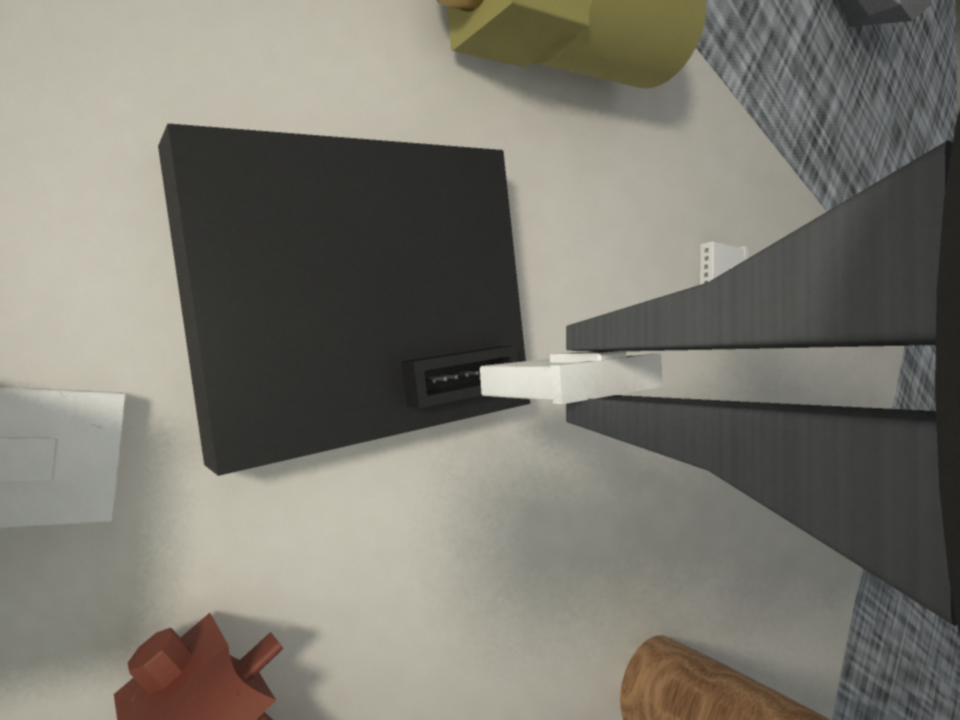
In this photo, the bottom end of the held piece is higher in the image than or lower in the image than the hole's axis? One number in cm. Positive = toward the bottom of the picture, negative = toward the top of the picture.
-0.05
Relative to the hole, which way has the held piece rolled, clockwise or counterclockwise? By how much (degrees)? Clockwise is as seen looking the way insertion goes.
3° clockwise
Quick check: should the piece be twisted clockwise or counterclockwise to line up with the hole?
counterclockwise
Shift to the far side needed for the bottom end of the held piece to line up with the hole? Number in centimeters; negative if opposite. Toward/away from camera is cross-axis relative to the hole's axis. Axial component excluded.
0.27
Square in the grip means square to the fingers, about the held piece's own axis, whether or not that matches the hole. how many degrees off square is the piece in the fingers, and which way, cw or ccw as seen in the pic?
5° ccw
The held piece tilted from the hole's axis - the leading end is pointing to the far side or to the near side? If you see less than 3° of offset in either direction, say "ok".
ok
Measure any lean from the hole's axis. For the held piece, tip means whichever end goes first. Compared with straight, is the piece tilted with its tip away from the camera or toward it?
It's tilted with its tip toward the camera.
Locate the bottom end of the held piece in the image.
(528, 375)
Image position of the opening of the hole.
(470, 375)
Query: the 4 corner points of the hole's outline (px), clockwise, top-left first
(424, 370), (510, 356), (512, 379), (427, 396)
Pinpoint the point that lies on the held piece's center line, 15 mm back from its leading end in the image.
(585, 376)
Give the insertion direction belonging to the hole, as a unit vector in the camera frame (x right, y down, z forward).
[-0.57, 0.01, 0.82]
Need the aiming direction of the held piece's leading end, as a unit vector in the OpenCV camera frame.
[-0.60, 0.01, 0.80]
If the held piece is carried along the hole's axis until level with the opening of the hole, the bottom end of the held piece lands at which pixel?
(460, 372)
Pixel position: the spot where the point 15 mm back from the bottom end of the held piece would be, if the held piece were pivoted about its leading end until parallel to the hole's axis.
(582, 376)
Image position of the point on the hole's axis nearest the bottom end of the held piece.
(538, 377)
